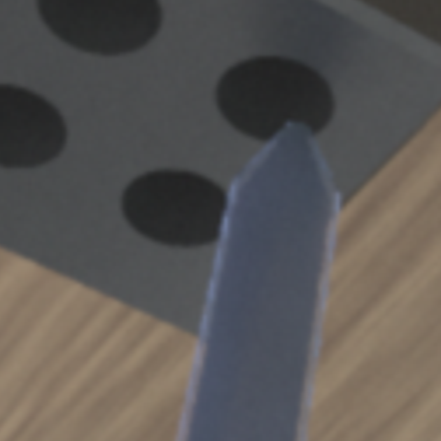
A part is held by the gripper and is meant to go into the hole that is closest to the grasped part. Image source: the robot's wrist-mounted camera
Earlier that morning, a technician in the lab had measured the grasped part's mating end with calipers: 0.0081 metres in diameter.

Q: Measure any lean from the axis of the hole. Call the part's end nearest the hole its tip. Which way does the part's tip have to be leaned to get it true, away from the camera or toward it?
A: Toward
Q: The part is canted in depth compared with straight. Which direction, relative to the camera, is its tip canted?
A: Away from the camera
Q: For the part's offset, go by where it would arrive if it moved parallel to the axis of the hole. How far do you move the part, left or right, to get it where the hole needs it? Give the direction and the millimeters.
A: 2.1 mm left
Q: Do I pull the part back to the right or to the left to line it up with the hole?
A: left
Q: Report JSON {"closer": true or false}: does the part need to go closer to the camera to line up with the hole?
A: {"closer": true}
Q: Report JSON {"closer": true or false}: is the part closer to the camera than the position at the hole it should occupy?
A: {"closer": false}
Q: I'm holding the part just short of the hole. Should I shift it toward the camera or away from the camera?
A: I should shift it toward the camera.
